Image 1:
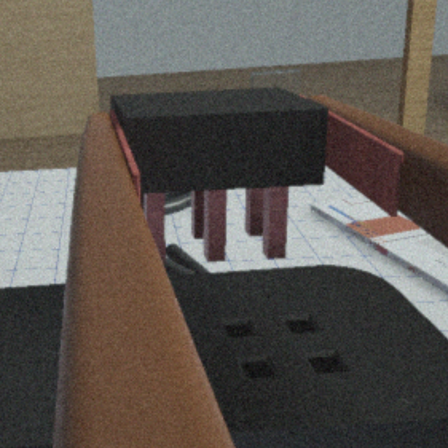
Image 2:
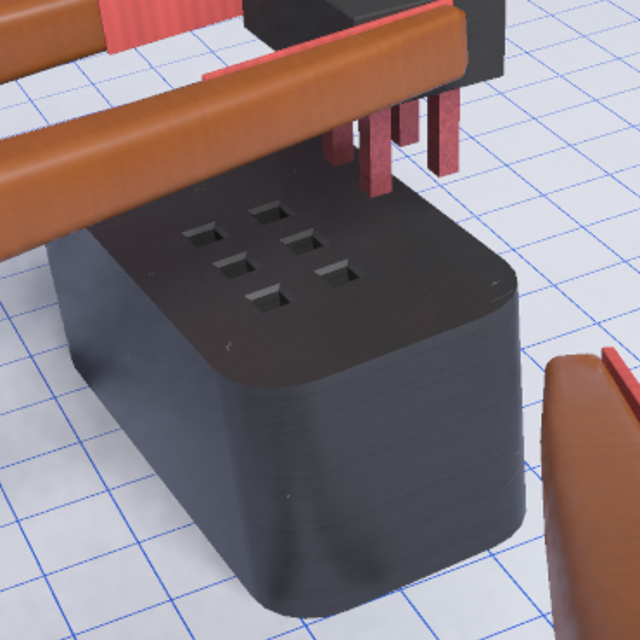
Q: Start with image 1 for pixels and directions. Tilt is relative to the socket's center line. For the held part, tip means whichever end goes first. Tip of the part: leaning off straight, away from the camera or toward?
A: Toward
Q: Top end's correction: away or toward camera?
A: toward
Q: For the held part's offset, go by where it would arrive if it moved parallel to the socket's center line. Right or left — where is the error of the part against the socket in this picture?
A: Left
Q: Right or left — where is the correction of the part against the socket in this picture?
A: Right
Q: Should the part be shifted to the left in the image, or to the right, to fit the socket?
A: It should be shifted to the right.
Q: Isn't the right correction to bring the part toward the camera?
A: Yes
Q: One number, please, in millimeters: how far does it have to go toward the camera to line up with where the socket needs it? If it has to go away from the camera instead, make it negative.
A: +19.3 mm
